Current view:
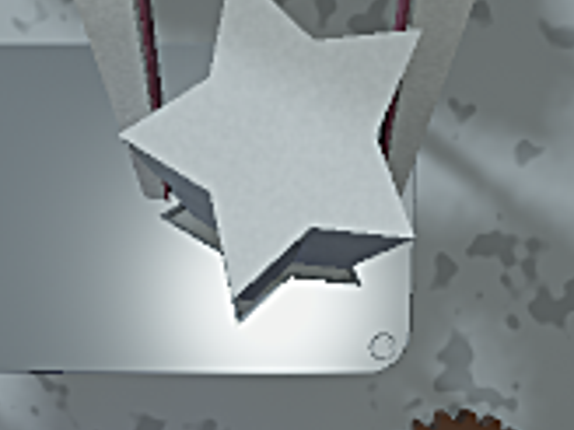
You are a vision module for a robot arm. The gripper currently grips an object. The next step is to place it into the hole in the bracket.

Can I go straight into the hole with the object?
Yes. It's lined up and straight, so guide it straight in.
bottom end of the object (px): (278, 216)
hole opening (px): (271, 216)
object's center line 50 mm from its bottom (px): (280, 192)
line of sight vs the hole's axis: 4°
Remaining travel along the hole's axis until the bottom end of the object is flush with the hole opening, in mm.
Can't tell exactly when looking along the axis: about 0 to 15 mm. A side view would settle it.
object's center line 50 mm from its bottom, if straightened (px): (280, 193)
